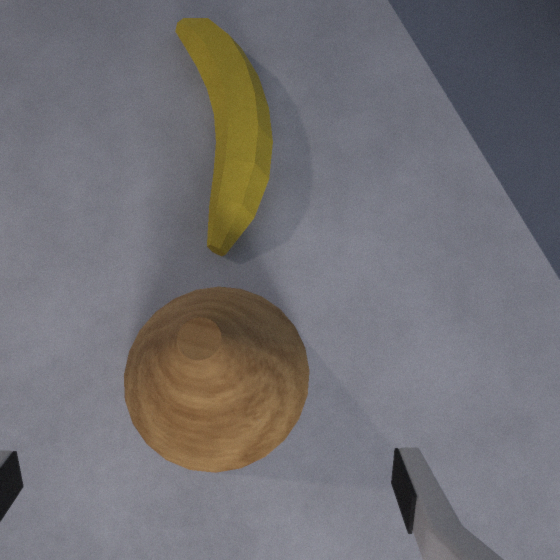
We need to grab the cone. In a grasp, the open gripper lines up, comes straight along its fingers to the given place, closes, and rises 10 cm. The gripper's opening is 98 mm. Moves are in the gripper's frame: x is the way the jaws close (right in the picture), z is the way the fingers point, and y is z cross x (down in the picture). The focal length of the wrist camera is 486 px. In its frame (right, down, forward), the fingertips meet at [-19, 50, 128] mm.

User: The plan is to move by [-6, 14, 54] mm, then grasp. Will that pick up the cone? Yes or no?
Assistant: No
